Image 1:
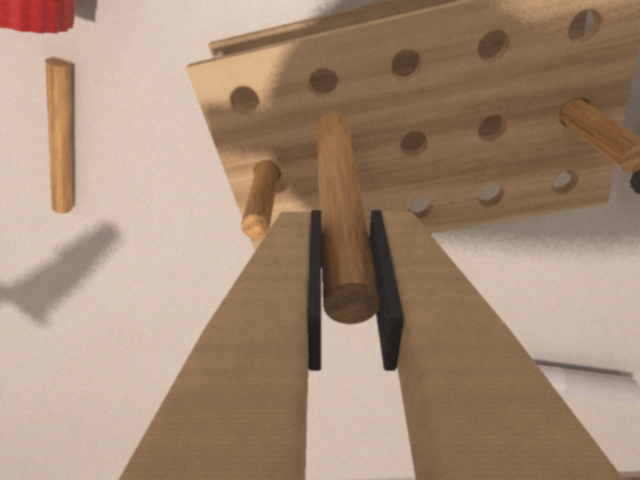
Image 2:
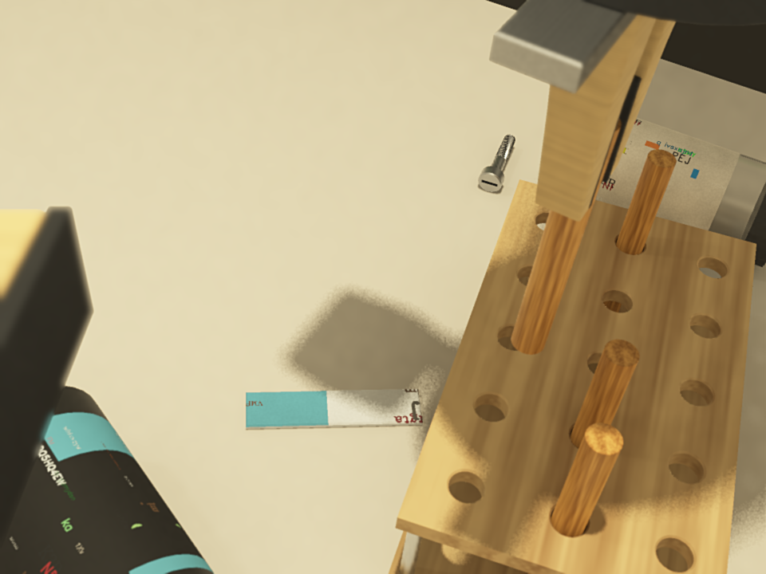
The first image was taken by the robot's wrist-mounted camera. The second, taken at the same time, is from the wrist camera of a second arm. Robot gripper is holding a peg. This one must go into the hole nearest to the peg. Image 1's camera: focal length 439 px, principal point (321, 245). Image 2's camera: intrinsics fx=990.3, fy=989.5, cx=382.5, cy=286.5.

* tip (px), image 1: (332, 127)
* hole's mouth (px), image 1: (323, 83)
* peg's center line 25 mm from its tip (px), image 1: (336, 161)
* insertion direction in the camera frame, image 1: [0.00, -0.58, 0.81]
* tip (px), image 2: (527, 341)
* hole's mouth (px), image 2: (491, 406)
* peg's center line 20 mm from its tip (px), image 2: (542, 296)
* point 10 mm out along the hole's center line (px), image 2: (496, 387)
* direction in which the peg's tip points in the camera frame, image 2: [-0.11, 0.69, 0.72]
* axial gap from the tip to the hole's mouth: 33.5 mm
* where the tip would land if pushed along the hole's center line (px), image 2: (508, 407)
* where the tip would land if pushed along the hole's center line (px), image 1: (330, 96)

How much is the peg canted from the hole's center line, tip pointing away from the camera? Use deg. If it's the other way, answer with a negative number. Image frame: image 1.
-1

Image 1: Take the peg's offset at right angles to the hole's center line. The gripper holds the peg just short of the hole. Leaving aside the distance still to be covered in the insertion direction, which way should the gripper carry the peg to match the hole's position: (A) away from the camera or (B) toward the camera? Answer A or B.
B

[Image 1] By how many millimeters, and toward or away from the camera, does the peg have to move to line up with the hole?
4.9 mm toward the camera.

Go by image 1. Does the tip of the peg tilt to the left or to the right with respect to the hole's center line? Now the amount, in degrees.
1° left

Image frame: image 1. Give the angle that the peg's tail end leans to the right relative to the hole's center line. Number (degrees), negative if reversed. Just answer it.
1
